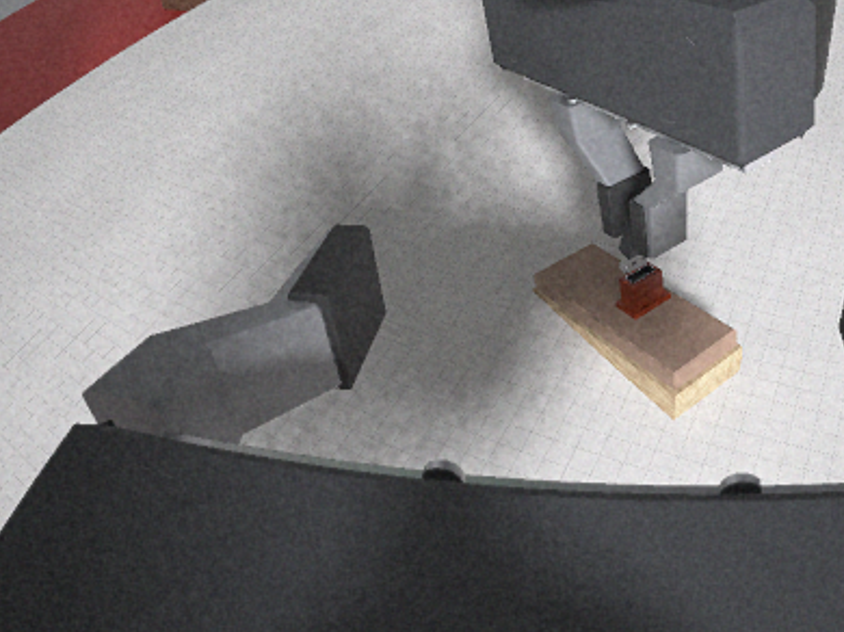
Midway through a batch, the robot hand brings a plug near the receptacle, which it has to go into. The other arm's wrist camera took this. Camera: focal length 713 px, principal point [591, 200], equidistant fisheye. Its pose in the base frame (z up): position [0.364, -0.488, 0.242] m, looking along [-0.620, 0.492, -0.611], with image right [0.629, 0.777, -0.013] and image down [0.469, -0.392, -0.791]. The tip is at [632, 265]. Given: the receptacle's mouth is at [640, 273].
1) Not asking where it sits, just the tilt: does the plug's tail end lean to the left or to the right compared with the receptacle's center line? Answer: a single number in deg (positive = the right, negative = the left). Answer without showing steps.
15
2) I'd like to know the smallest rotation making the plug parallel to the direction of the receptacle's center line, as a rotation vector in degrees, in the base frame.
[2, -21, 0]
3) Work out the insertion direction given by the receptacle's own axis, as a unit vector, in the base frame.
[0.16, 0.00, -0.99]
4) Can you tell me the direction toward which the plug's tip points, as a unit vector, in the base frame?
[-0.21, -0.04, -0.98]
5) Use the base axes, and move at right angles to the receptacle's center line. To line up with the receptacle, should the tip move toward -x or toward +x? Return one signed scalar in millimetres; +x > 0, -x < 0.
3.1
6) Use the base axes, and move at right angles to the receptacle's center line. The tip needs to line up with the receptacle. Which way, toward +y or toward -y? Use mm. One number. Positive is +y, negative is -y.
1.3
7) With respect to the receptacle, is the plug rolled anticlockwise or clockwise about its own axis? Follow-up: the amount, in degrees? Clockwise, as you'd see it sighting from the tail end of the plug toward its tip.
Hard to tell from this view: probably between 23 deg clockwise and 7 deg anticlockwise. A closer look or another angle would help.
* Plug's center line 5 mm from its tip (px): [635, 258]
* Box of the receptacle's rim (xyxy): [625, 264, 655, 282]
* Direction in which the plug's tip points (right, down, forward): [-0.15, 0.69, 0.71]
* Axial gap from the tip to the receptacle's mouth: 3.5 mm
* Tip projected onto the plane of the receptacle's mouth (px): [633, 272]
